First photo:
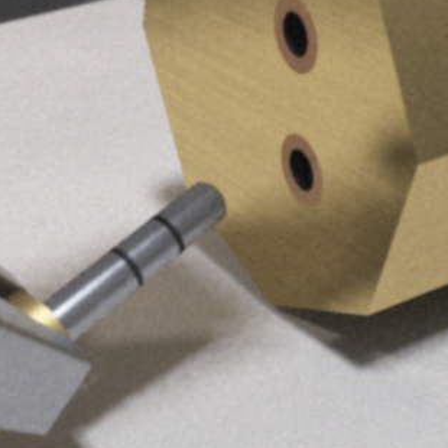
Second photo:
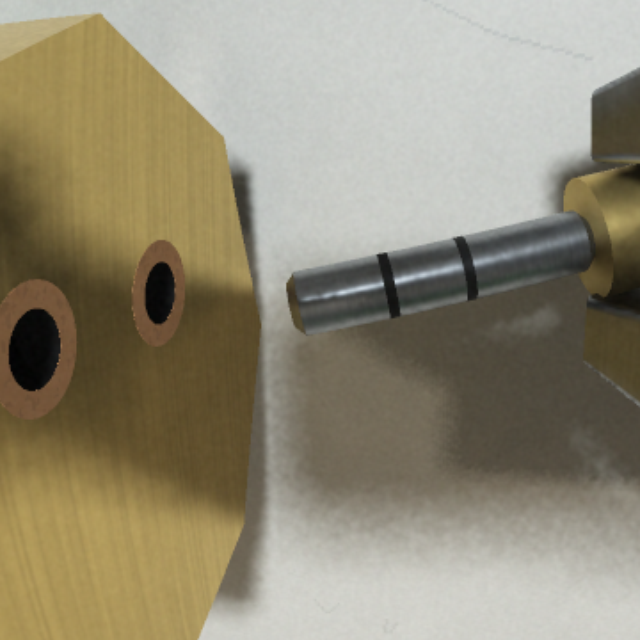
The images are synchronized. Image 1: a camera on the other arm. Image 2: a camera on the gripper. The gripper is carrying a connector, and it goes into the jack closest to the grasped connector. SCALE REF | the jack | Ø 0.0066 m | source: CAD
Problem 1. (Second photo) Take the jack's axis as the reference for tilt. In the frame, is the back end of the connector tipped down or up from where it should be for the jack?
up

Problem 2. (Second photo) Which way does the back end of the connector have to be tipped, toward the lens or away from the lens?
Toward the lens
